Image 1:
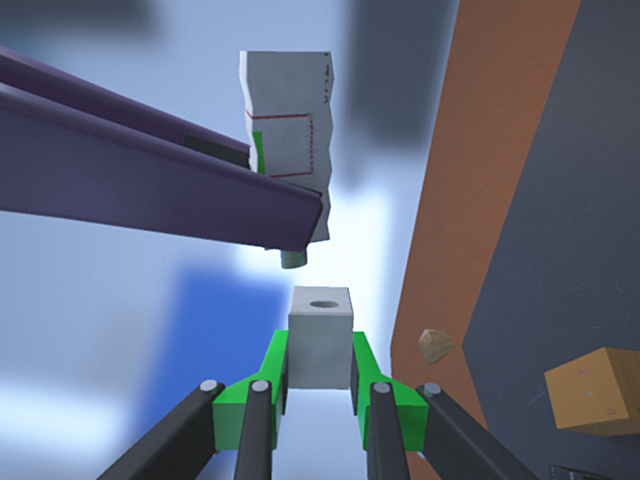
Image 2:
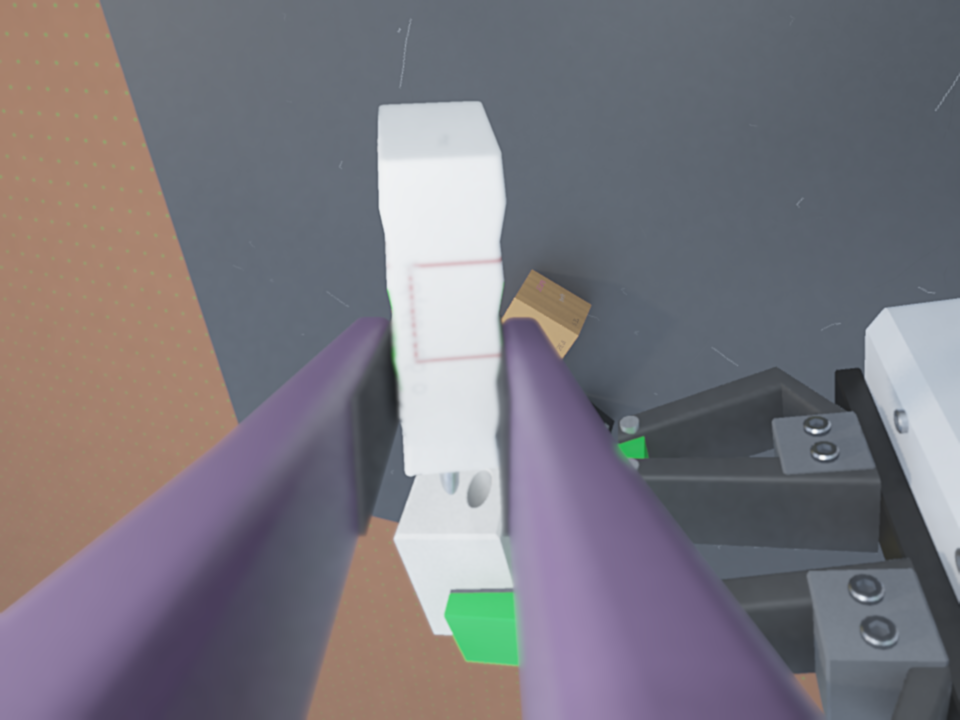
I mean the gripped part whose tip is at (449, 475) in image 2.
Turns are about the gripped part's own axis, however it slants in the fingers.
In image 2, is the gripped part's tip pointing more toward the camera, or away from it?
away
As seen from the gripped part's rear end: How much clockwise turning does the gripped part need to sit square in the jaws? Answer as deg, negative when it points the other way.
7
